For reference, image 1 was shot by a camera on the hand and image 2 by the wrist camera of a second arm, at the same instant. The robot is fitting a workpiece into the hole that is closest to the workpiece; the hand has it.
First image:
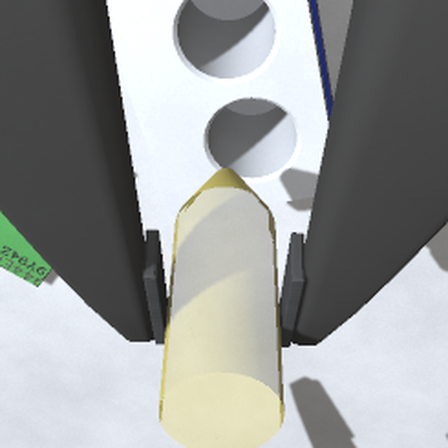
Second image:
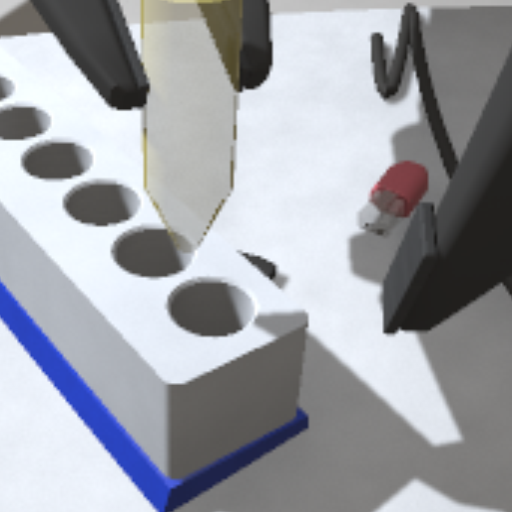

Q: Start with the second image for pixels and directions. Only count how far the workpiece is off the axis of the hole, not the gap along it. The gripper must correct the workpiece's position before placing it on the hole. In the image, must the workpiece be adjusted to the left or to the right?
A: To the right

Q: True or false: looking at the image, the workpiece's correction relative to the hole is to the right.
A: True

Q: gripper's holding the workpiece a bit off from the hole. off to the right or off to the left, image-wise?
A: to the left
